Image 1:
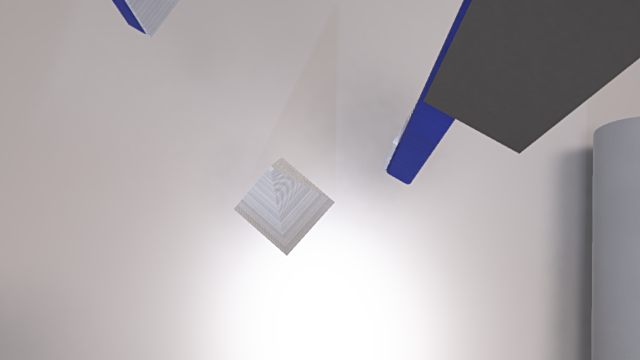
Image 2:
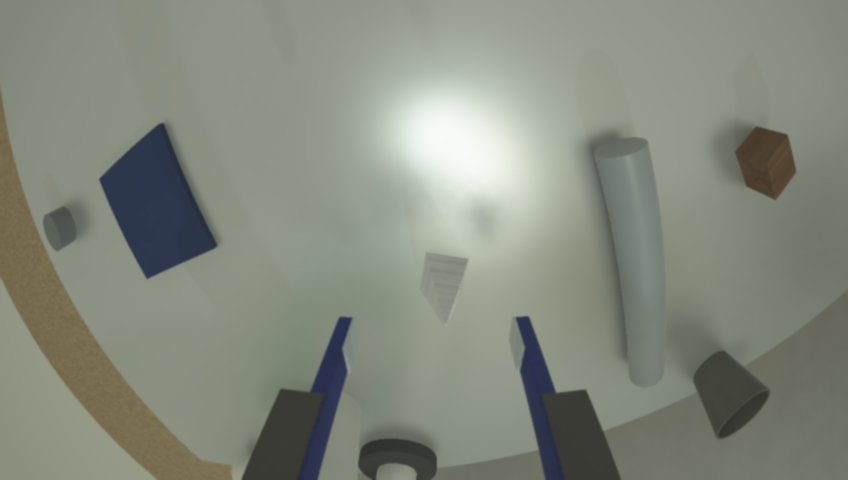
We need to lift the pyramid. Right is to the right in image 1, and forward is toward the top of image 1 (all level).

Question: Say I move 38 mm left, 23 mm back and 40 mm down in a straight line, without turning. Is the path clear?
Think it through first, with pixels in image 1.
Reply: Path of the gripper's tip: (277, 79) to (170, 197)
Height above the table: 81 mm to 41 mm
Nothing is in the way.
Answer: Yes.
